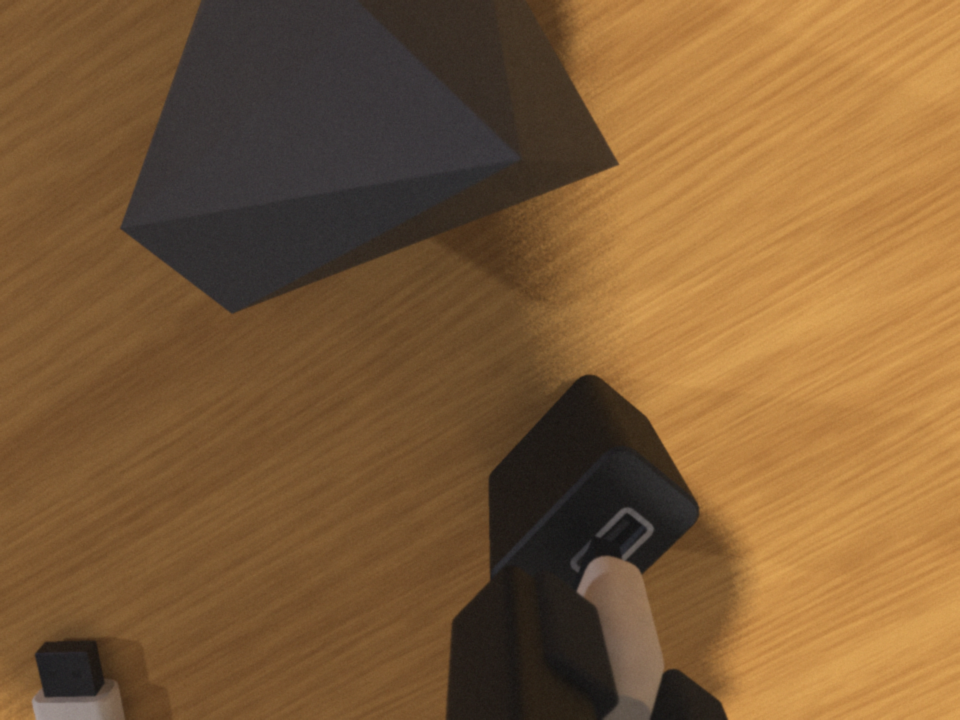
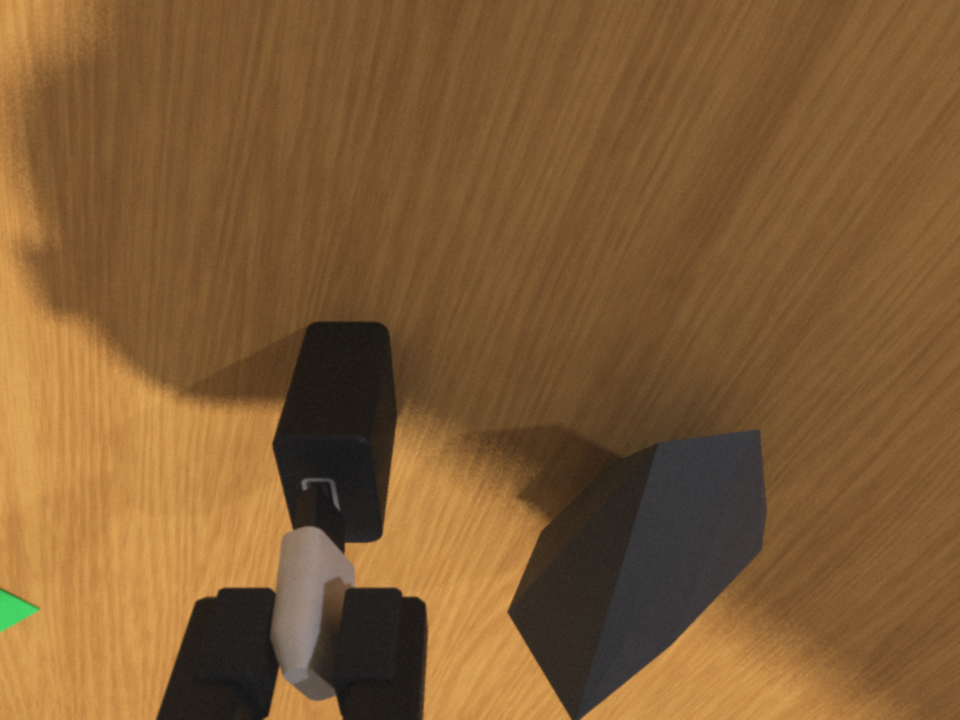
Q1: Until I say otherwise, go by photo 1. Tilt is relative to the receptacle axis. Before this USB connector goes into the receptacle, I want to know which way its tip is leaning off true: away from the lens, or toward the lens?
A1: Away from the lens
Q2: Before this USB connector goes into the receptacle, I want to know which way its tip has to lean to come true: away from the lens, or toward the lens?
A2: Toward the lens
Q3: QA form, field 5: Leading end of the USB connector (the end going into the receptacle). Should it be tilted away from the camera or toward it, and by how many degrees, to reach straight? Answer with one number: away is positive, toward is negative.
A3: -5°
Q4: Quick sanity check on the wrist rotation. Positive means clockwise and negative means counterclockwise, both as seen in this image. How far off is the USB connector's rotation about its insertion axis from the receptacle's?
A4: -22°
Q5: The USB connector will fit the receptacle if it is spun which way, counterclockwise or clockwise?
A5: clockwise
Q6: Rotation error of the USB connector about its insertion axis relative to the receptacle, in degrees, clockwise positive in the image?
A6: -22
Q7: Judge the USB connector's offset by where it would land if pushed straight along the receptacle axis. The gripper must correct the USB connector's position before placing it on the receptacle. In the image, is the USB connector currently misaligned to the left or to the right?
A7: To the left
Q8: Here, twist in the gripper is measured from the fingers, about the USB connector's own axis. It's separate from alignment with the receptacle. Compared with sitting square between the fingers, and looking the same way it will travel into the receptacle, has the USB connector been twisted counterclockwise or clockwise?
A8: counterclockwise
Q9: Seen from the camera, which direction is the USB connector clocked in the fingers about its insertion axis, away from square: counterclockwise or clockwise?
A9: counterclockwise
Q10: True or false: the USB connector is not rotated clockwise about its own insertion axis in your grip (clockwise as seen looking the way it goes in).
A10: True
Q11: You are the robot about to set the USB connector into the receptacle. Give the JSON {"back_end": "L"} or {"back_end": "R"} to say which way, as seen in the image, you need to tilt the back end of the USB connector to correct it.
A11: {"back_end": "R"}
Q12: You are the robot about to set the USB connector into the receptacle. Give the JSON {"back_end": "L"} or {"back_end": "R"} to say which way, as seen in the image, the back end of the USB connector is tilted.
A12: {"back_end": "L"}
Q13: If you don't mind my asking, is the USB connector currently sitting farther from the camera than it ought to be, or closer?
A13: farther
